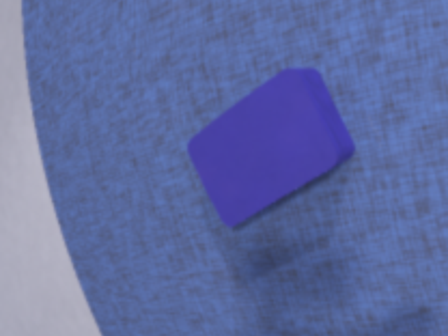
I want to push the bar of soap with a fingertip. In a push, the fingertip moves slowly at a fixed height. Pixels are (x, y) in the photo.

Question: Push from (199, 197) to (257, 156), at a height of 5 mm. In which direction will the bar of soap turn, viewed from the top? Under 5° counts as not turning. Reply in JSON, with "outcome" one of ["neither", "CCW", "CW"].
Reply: {"outcome": "neither"}
